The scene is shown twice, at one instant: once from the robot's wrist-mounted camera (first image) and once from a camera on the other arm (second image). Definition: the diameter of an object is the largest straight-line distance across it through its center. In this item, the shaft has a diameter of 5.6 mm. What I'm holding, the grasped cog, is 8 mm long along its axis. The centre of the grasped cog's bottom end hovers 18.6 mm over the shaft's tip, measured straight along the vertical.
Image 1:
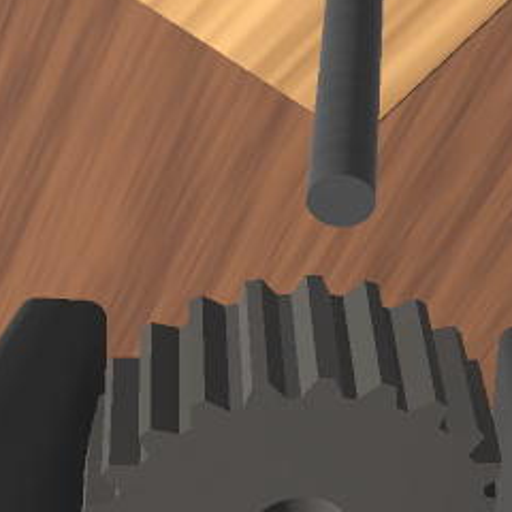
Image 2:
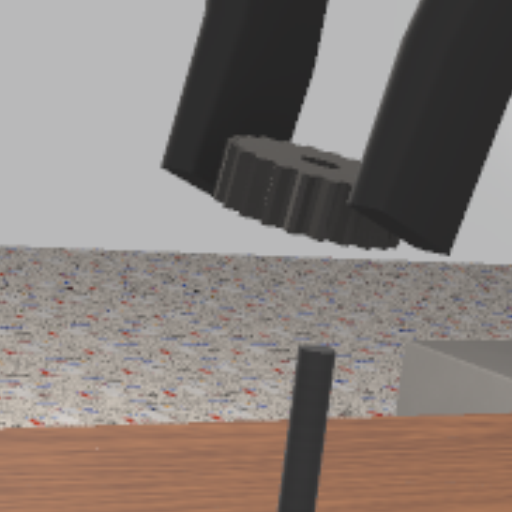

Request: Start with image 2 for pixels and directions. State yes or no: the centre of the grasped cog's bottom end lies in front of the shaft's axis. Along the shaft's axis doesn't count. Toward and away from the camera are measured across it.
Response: yes

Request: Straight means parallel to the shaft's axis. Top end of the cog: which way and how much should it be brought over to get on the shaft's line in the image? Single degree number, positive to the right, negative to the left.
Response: -8°

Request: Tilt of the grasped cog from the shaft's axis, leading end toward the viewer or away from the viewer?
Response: away

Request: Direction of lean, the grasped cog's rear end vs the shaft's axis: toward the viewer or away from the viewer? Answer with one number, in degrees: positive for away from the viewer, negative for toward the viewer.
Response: -4
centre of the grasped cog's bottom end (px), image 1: [288, 421]
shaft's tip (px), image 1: [340, 201]
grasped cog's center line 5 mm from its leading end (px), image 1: [294, 483]
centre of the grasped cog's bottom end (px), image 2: [306, 219]
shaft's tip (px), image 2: [317, 348]
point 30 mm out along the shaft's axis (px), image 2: [344, 144]
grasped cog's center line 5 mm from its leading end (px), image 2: [315, 186]
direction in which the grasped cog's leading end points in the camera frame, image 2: [-0.27, 0.95, 0.16]
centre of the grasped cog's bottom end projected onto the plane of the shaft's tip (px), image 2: [289, 346]
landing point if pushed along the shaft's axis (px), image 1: [307, 229]

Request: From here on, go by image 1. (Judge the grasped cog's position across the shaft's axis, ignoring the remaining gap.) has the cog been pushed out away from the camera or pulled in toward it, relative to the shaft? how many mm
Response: pushed out away from the camera, 3.4 mm

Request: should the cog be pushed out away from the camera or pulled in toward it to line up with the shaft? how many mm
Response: pulled in toward the camera, 3.4 mm
